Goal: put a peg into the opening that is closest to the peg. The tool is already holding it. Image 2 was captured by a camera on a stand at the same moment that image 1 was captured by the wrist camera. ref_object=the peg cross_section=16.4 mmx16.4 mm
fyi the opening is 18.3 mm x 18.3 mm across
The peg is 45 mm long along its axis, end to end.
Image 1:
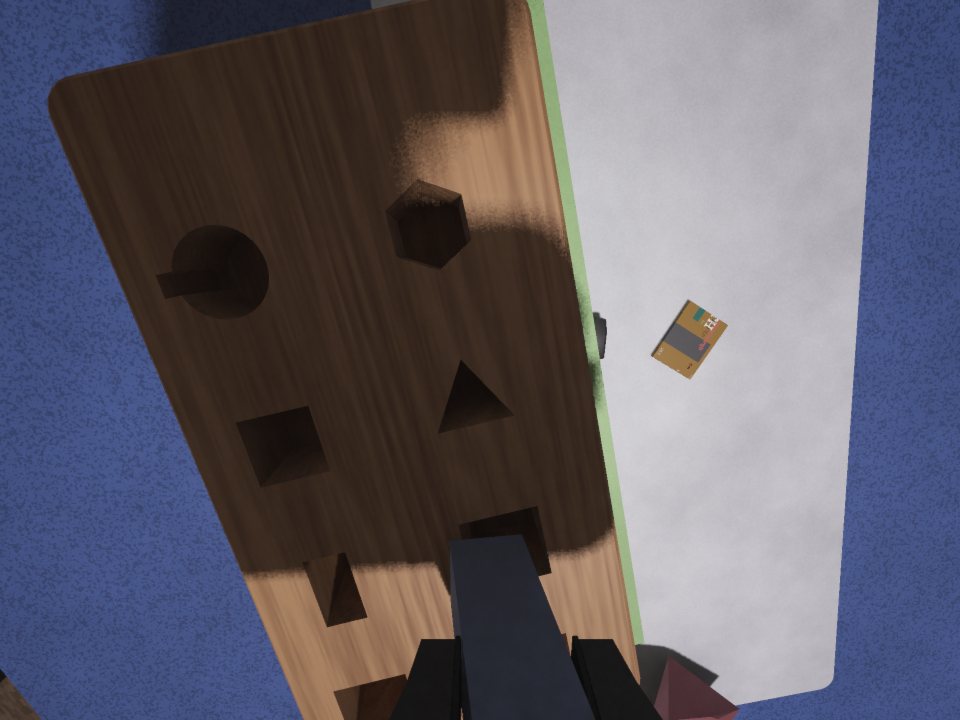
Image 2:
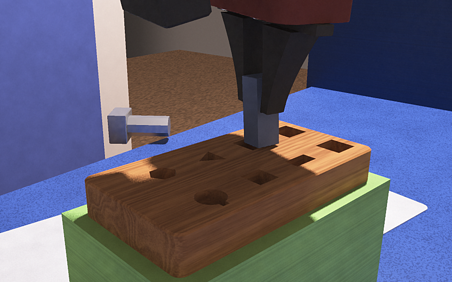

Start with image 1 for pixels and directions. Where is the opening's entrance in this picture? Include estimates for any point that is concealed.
[506, 549]

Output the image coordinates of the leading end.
[485, 568]

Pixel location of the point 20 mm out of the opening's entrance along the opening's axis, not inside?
[520, 621]

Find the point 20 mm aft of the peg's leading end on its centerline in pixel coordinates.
[503, 643]

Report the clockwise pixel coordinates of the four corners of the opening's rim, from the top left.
[458, 524], [537, 505], [551, 573], [476, 591]

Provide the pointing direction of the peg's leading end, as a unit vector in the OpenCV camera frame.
[-0.14, -0.21, 0.97]

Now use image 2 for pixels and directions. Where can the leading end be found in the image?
[261, 143]

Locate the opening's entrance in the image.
[252, 143]

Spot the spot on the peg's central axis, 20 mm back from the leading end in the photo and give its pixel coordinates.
[260, 113]

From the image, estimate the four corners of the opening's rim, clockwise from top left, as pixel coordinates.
[232, 143], [251, 136], [271, 143], [252, 150]

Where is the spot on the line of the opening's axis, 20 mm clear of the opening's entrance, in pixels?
[253, 114]

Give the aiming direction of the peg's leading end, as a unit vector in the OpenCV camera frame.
[0.04, 0.96, 0.28]

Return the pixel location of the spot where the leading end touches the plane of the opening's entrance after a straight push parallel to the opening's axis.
[261, 144]

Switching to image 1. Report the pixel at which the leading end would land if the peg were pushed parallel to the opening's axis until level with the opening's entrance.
[485, 565]

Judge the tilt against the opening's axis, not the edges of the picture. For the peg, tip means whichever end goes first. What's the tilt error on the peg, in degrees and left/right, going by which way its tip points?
4.3° left

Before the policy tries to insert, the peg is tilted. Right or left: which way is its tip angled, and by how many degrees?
Left, 4.3 degrees

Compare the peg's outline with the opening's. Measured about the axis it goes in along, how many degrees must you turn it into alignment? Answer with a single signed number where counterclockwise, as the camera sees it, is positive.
+12.6 degrees

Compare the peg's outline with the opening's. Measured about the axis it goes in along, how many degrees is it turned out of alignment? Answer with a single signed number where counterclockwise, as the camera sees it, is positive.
-12.6 degrees

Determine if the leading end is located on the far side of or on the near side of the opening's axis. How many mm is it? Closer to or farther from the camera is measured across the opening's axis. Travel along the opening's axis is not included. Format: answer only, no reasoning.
3 mm to the far side

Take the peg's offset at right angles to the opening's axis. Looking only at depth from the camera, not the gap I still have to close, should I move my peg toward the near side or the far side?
Toward the near side.
